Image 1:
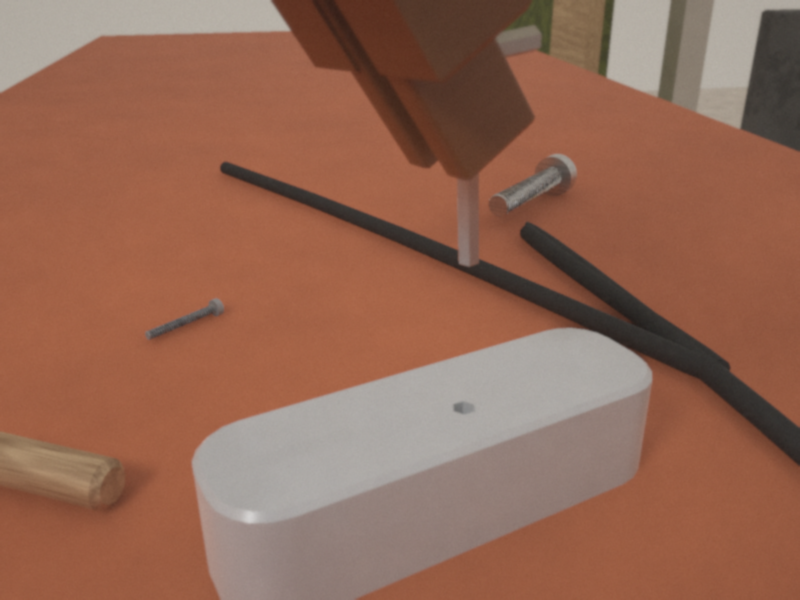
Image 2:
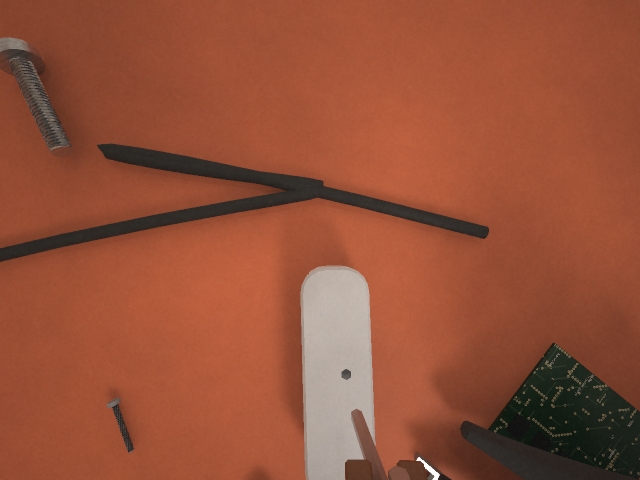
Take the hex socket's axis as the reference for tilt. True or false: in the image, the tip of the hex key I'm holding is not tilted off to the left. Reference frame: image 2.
False

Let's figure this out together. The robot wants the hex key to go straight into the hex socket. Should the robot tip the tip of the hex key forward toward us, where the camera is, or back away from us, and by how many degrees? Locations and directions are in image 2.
Back away from us, 7 degrees.

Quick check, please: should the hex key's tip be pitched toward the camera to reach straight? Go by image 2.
No

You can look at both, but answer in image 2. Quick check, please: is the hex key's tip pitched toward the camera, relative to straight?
Yes
